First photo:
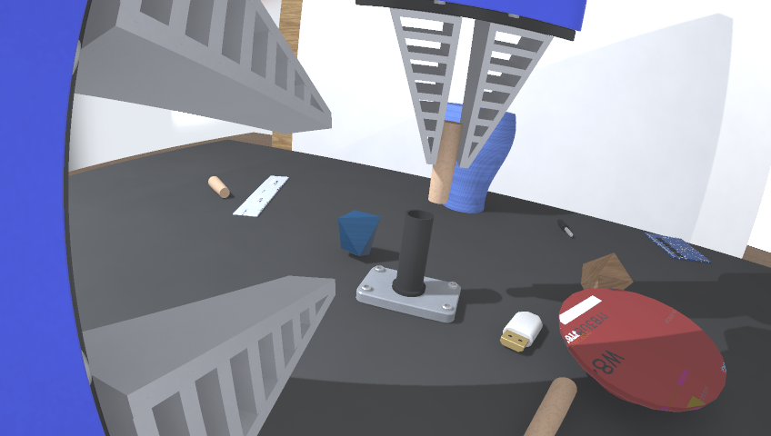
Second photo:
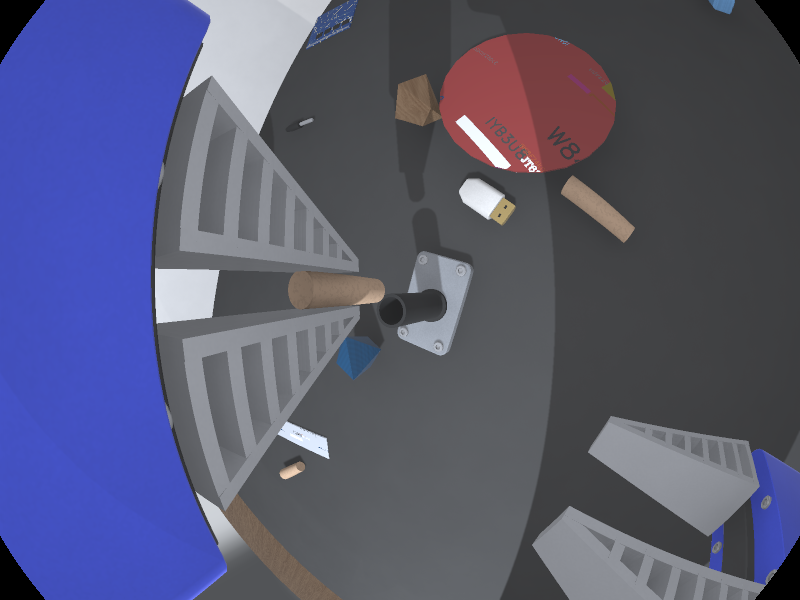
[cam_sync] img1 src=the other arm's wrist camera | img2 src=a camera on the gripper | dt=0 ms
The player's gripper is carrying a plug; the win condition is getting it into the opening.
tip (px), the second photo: (374, 290)
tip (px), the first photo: (437, 200)
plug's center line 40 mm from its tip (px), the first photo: (449, 130)
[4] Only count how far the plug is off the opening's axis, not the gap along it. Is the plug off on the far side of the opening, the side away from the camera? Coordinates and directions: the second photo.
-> Yes
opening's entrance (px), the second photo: (390, 310)
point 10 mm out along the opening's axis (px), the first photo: (421, 197)
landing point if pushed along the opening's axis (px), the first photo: (435, 213)
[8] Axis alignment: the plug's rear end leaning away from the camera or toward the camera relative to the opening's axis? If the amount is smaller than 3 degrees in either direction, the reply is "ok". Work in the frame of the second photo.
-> ok
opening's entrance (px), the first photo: (419, 214)
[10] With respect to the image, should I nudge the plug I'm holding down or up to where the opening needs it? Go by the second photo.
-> down
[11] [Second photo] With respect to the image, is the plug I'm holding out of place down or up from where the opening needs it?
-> up
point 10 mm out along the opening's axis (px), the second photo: (378, 312)
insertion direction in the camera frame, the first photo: [-0.10, 0.93, 0.36]
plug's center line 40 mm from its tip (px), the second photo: (309, 289)
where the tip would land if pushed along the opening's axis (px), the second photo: (384, 290)
